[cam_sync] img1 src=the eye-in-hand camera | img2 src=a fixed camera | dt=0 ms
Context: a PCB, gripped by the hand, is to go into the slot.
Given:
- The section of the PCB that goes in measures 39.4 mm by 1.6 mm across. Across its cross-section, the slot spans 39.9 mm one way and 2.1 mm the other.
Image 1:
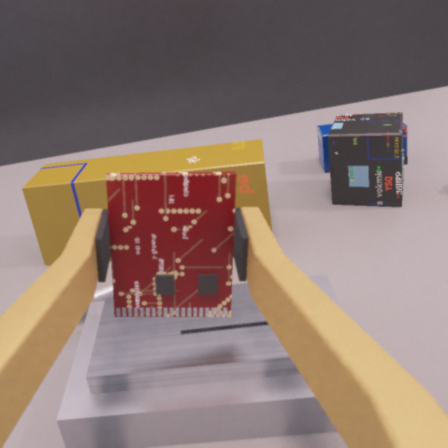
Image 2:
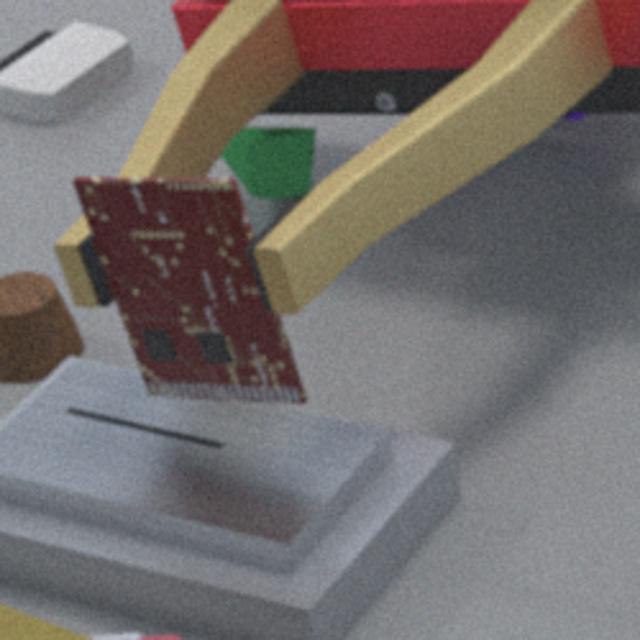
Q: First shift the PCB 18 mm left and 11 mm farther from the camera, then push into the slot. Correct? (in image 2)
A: No. Tilt the PCB's rear end 7° right and 6° closer to the camera, pivoting on its lower end. Then make that move, and guide it straight in.
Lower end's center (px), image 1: [172, 315]
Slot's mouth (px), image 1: [236, 326]
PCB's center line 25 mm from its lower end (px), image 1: [171, 252]
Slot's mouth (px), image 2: [143, 427]
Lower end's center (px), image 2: [227, 399]
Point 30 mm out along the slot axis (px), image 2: [118, 310]
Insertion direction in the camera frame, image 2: [0.08, 0.79, 0.60]
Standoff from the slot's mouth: 10 mm
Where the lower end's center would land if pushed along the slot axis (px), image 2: [235, 438]
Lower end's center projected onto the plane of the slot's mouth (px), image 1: [177, 339]
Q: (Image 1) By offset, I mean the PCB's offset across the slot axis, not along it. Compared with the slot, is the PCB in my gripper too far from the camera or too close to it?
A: It's too close to the camera.
